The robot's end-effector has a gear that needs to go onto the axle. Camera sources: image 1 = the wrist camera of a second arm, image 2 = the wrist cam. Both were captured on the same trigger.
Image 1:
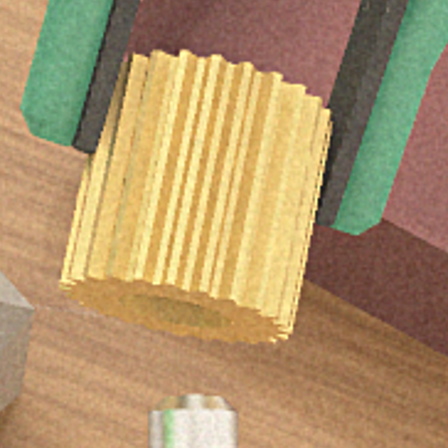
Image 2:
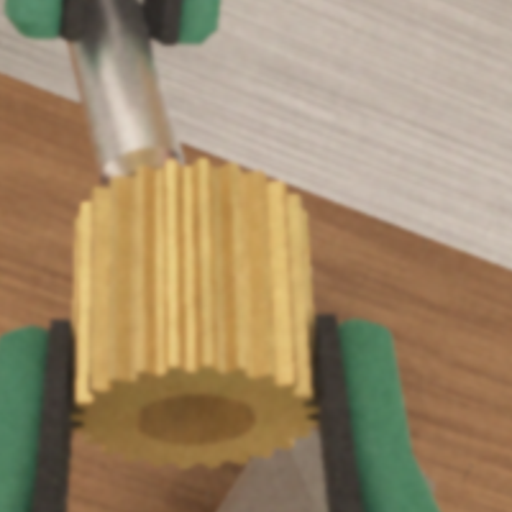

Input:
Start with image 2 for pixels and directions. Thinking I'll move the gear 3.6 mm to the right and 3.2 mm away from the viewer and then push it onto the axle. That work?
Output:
Not yet. That move goes the wrong way. Tilt the gear's back end 12 degrees to the right, pivoting on its leading end. Move the gear 3.6 mm to the left and 3.2 mm away from the viewer. Then guide it straight on.
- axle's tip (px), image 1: (193, 397)
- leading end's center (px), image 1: (175, 311)
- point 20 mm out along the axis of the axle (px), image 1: (193, 207)
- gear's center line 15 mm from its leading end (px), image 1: (203, 171)
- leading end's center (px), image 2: (191, 224)
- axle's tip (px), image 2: (145, 184)
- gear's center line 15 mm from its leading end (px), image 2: (193, 351)
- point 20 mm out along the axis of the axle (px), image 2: (186, 342)
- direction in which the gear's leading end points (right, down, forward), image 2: [-0.01, -0.87, 0.49]
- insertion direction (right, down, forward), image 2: [-0.22, -0.84, 0.49]
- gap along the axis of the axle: 8.4 mm
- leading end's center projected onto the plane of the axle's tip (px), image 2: (173, 160)
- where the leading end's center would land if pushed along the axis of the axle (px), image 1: (175, 394)

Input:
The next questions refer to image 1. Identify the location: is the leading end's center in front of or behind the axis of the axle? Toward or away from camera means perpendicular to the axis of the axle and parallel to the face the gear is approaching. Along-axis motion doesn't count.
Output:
in front

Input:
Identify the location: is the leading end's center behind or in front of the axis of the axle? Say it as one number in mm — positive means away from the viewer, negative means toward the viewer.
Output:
-4.5

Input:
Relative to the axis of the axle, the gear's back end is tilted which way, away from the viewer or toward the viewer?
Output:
away

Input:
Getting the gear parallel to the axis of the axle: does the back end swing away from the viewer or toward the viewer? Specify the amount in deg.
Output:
4 degrees toward
